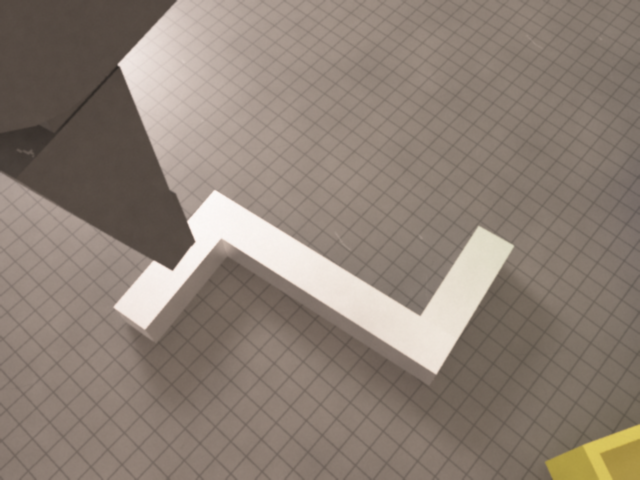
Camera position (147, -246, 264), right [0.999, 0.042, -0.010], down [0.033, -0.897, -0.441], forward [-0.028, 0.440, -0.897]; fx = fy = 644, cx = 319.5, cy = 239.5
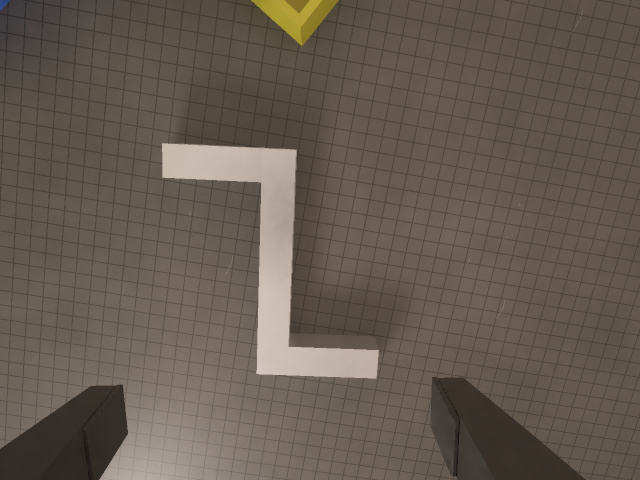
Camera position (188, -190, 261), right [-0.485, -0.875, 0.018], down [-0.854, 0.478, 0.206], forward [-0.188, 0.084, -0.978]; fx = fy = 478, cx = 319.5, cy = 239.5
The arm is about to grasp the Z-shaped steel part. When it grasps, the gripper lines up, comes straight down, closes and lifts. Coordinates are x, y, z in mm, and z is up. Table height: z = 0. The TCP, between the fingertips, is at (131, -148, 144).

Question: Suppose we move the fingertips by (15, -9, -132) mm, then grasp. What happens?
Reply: It's held firmly, and lifts cleanly.

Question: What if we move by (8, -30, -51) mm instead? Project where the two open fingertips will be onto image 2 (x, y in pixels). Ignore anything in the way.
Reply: (235, 277) and (459, 273)

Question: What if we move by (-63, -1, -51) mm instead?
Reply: (266, 461) and (471, 456)

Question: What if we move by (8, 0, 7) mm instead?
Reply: (97, 398) and (423, 390)

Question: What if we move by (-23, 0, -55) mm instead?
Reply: (213, 377) and (423, 372)

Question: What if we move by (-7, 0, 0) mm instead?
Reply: (139, 427) and (441, 420)

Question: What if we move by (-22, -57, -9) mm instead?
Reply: (349, 360) and (633, 353)

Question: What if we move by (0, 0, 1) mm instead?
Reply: (124, 411) and (432, 404)
